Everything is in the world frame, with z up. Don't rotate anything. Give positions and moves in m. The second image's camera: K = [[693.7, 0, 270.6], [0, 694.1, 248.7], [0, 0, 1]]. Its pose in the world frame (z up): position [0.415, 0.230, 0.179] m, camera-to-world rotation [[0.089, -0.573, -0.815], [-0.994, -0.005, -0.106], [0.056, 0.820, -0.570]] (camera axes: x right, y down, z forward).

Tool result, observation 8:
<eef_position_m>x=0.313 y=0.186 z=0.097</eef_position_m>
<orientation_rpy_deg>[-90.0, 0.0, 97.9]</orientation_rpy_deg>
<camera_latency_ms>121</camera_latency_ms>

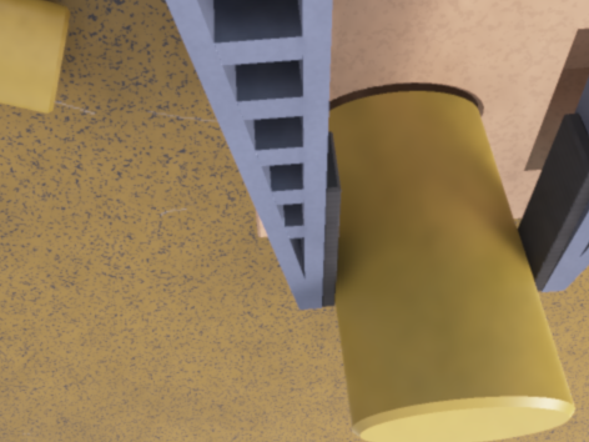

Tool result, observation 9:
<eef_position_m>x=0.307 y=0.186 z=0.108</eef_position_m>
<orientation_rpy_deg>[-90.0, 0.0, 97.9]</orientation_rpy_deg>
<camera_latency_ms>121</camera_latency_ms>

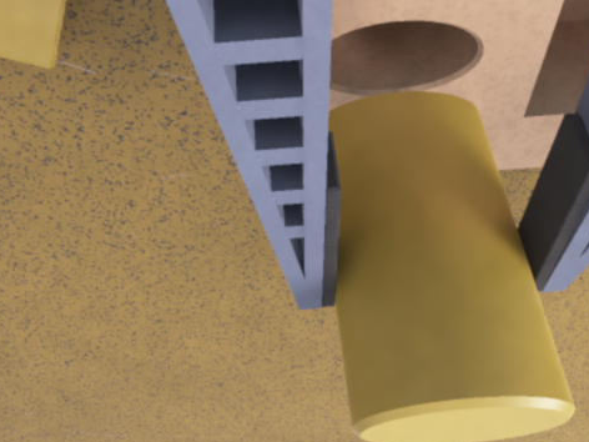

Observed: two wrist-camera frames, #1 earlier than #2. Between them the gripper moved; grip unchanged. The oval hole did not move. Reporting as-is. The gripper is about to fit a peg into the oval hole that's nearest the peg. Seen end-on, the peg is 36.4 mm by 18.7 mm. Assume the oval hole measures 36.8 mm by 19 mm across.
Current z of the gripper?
0.108
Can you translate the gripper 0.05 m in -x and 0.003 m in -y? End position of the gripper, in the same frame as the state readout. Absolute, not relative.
x=0.257 y=0.183 z=0.108
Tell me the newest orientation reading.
[-90.0, 0.0, 97.9]
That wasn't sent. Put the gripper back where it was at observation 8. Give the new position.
x=0.313 y=0.186 z=0.097
